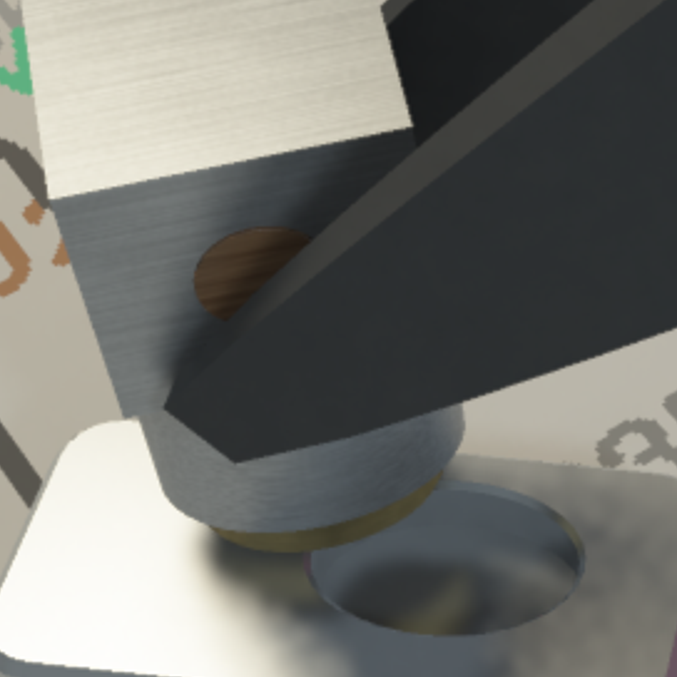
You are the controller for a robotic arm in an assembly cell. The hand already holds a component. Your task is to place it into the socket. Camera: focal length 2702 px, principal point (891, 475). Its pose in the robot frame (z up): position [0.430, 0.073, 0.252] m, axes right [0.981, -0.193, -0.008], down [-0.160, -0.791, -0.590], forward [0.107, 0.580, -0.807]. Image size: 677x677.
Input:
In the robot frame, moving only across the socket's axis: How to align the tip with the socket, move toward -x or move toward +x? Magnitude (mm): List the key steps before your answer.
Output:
Move to the right ≈ 12.8 mm, along [1.00, 0.08, -0.04]
Move further from the camera ≈ -14.1 mm, along [-0.09, 0.99, -0.08]
x: 12.8 × 1.0 + -14.1 × -0.09 = 14.1 mm
So: +x, 14.1 mm
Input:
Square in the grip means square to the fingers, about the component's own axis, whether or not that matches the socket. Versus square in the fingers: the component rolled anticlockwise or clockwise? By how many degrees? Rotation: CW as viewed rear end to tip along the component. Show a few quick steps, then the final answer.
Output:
Across its tip, its midline runs from (208, 513) to (437, 462)
Square in the fingers, that would run from (212, 476) to (436, 499)
So it's rolled about 24° anticlockwise
So: anticlockwise, 24°
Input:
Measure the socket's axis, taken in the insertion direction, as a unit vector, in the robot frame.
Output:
[-0.03, -0.09, -1.00]
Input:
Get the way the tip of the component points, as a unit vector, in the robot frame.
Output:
[-0.01, -0.06, -1.00]
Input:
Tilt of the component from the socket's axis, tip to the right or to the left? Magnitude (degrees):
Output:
right, 1°
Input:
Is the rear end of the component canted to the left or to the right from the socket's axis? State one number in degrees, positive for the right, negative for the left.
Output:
-1
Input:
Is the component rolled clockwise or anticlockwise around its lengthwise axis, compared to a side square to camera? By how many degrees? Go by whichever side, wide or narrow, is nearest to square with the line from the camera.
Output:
clockwise, 2°
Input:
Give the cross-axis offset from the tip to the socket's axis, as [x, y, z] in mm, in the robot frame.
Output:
[13.9, -12.9, 0.7]
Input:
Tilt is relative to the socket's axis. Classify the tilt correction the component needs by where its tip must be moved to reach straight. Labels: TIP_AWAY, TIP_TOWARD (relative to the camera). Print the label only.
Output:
TIP_TOWARD
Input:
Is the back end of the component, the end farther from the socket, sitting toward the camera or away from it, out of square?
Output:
Toward the camera
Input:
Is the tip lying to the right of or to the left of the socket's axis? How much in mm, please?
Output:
left, 12.8 mm
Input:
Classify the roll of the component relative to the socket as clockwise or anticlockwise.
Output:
anticlockwise
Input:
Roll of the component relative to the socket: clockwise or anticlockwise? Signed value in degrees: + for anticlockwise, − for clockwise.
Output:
24
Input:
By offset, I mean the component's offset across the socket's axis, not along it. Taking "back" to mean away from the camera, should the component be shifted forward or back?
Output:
forward
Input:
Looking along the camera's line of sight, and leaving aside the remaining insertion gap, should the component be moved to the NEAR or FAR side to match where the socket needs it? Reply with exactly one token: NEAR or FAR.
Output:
NEAR
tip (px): (323, 487)
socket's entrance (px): (444, 556)
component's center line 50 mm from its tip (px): (249, 206)
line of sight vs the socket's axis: 41°
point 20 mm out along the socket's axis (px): (424, 449)
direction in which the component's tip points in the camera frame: [0.00, 0.64, 0.77]
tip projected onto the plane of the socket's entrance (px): (325, 495)
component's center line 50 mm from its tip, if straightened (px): (255, 196)
